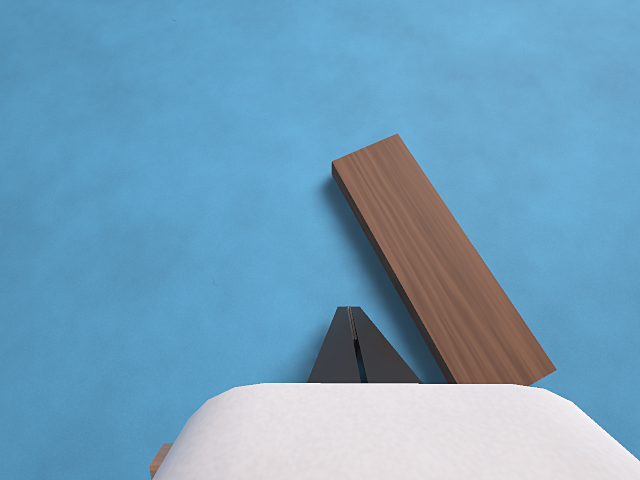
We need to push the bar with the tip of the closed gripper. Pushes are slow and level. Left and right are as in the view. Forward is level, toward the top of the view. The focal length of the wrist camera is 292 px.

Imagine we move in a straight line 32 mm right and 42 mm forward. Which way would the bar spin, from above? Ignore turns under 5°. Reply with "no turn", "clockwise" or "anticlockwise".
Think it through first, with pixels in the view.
The push goes from [348, 314] to [407, 232].
In the view, it goes mostly up.
The center of mass is at [426, 256].
The push's line passes left of the center of mass.
Pushing up, left of the center of mass, turns it clockwise.
Answer: clockwise
